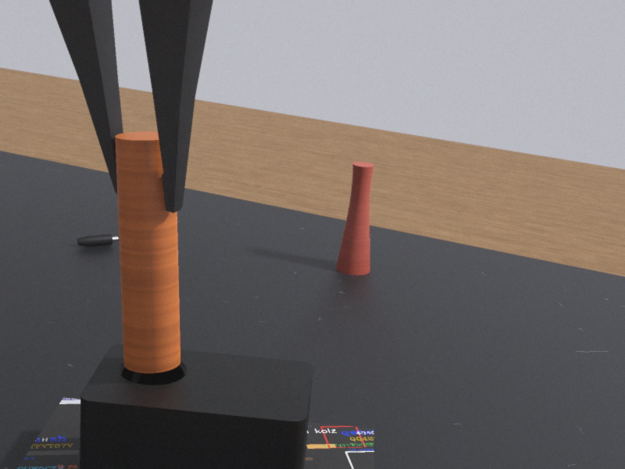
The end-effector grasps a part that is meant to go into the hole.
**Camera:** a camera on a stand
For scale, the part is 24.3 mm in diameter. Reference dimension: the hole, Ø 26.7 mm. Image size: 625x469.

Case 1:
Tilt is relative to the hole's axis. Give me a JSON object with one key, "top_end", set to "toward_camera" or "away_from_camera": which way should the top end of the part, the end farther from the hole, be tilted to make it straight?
{"top_end": "toward_camera"}
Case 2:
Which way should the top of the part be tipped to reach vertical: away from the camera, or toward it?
toward
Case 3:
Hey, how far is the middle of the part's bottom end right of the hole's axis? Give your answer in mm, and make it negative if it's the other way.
-0.4
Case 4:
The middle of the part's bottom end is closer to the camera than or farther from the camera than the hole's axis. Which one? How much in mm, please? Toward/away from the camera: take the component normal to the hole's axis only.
0.0 mm
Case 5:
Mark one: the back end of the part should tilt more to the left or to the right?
right
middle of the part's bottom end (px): (152, 362)
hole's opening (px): (153, 369)
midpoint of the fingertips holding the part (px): (148, 202)
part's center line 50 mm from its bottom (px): (148, 251)
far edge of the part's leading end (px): (152, 352)
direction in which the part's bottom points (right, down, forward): [-0.01, 0.97, 0.25]
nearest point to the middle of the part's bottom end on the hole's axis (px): (153, 362)
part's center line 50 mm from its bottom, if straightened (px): (156, 253)
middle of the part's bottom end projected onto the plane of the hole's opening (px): (152, 369)
